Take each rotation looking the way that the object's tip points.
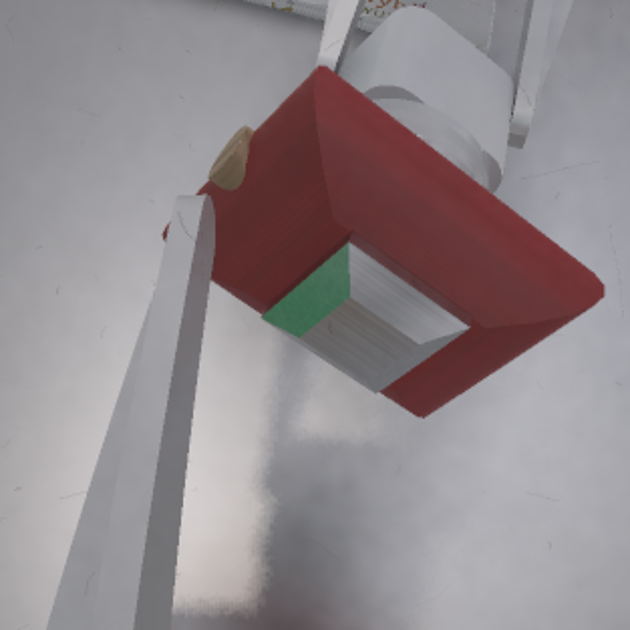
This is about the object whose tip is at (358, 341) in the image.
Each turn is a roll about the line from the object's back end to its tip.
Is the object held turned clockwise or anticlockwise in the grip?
anticlockwise
